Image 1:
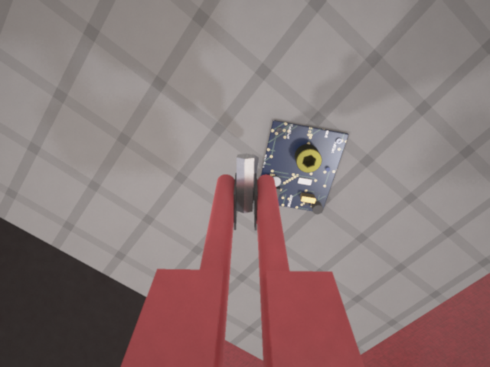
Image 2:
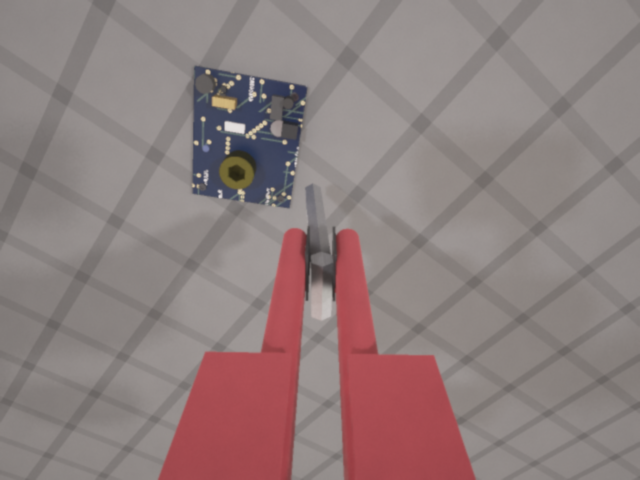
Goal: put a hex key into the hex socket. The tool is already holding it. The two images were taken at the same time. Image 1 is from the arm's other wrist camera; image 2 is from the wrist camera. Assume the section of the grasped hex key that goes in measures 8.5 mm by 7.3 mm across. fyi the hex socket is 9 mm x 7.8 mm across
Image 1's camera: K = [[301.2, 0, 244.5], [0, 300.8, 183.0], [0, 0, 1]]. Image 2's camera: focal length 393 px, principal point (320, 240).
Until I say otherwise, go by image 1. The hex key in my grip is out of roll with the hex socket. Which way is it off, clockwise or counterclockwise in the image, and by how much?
Counterclockwise, by 9°.

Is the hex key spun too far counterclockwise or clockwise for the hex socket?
Counterclockwise

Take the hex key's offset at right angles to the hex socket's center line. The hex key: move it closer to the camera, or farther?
Farther

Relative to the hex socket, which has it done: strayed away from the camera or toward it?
toward

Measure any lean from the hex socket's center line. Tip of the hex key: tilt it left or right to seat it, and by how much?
Left by 2°

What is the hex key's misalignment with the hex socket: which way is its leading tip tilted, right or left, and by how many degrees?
Right, 2 degrees

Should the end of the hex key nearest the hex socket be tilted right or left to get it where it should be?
left

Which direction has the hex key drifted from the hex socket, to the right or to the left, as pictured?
It has drifted to the left.

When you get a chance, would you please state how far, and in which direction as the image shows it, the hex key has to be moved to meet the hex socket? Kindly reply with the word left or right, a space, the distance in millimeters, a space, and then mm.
right 35.3 mm

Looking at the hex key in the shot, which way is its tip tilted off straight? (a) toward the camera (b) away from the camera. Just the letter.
b

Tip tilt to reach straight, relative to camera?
5° toward the camera.
